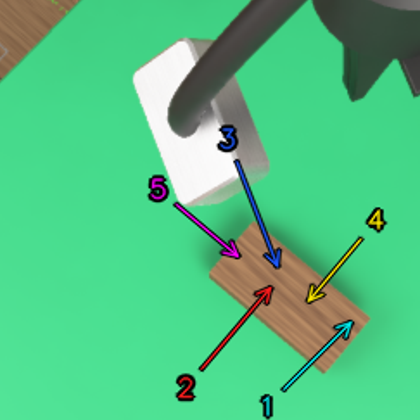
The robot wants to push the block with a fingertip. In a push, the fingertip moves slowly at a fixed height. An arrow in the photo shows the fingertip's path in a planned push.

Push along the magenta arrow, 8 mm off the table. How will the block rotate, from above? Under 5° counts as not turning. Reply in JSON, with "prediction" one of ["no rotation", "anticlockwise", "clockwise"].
{"prediction": "no rotation"}
